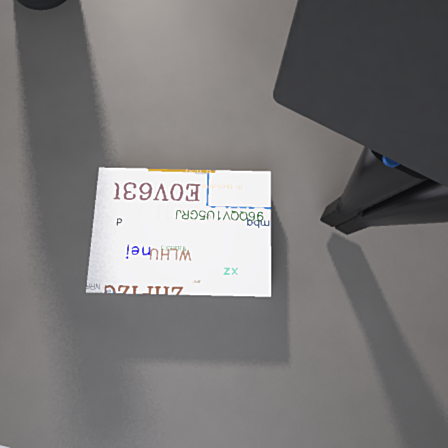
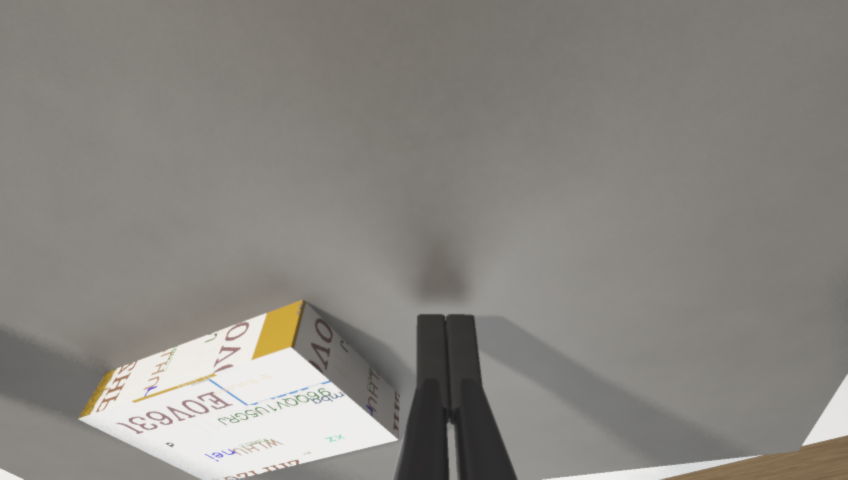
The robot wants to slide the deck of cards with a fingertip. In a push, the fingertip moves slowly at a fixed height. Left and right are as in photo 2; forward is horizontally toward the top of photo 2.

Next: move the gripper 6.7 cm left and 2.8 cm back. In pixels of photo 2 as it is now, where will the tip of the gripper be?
(264, 372)

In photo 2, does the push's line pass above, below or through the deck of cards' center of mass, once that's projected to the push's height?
Above it

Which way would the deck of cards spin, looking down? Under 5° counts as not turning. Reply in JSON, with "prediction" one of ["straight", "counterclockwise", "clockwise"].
{"prediction": "counterclockwise"}

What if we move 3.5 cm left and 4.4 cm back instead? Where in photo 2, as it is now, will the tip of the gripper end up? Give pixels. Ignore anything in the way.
(354, 393)

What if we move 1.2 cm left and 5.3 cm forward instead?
(404, 193)

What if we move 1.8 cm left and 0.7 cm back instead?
(391, 336)
